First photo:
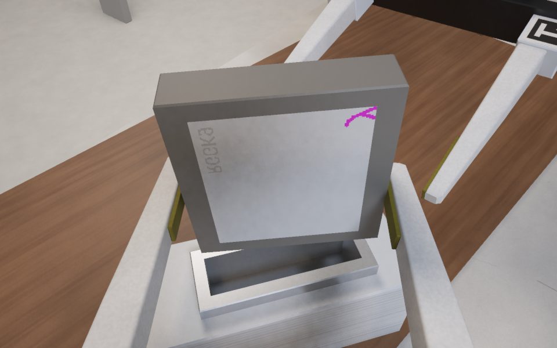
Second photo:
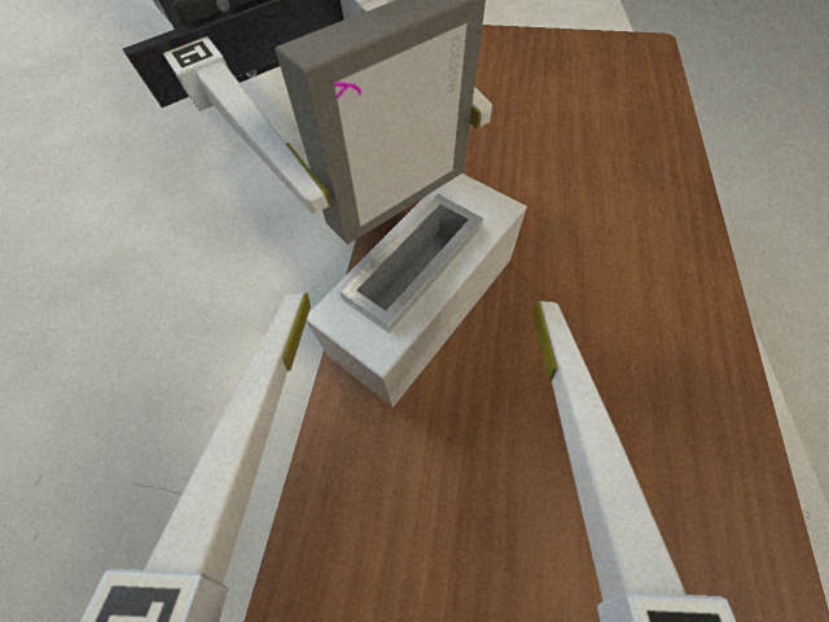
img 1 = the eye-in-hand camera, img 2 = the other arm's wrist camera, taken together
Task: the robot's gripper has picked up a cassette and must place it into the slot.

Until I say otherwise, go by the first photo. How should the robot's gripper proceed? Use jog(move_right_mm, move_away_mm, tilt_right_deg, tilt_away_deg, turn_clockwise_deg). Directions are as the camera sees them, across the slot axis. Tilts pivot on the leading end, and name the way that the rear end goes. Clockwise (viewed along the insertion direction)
jog(-1.7, 6.9, 3, 1, -12)
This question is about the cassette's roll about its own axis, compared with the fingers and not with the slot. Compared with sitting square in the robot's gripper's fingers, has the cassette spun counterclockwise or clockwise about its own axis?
Counterclockwise
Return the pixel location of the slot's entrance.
(282, 258)
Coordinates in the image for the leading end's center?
(288, 229)
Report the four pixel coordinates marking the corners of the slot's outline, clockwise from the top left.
(203, 258), (346, 225), (362, 257), (210, 296)
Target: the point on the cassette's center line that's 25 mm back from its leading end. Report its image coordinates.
(284, 176)
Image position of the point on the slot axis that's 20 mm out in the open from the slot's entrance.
(283, 226)
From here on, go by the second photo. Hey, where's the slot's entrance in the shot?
(415, 253)
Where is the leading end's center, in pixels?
(398, 197)
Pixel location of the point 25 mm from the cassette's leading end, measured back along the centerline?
(394, 137)
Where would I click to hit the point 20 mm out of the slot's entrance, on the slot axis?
(413, 221)
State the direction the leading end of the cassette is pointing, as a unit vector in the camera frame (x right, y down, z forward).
[0.01, 0.50, 0.87]
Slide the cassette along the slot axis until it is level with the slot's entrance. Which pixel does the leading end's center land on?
(402, 244)
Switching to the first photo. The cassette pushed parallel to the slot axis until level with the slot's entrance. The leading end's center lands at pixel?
(287, 274)
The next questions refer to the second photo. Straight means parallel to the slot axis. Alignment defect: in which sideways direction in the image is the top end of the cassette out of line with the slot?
Right
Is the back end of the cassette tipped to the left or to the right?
right
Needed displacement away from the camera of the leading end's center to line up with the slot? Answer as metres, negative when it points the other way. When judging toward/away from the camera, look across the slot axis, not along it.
-0.005
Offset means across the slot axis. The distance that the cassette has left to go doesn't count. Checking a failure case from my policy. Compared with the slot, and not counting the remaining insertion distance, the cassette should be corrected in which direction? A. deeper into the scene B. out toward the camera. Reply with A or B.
B
